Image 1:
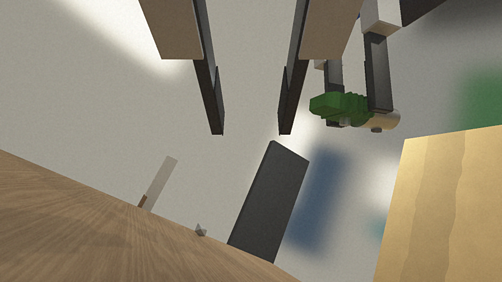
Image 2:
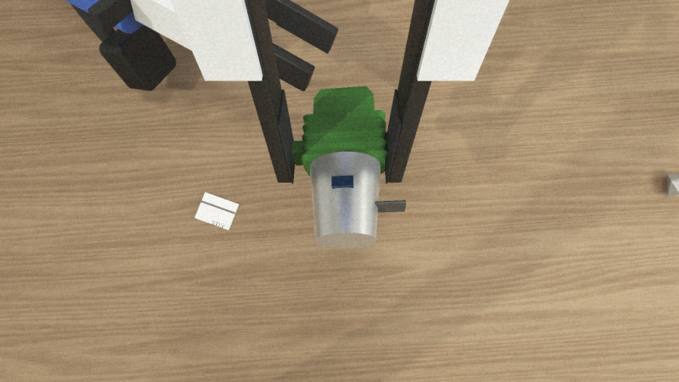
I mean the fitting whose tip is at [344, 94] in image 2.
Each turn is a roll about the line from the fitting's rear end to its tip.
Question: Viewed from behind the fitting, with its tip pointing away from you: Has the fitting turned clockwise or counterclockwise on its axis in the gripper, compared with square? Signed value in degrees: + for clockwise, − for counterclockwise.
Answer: -5.6
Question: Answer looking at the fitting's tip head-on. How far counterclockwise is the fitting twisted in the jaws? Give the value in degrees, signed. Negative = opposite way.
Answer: -5.6
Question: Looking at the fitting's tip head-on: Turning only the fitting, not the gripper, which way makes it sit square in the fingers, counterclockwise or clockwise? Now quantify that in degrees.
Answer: 5.6° counterclockwise
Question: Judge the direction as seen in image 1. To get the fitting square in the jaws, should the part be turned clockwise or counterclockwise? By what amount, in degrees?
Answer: 5.6° counterclockwise
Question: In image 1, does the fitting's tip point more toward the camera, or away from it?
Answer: Toward
